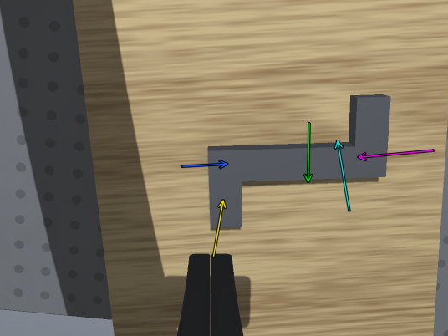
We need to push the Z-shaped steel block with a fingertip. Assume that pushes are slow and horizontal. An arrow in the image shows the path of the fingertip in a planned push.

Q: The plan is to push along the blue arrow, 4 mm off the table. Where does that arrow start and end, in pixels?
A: From (182, 166) to (226, 164)

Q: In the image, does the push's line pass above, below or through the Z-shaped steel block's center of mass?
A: Through it

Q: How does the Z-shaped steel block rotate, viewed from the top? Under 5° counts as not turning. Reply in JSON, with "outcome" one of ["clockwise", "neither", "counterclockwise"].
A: {"outcome": "neither"}
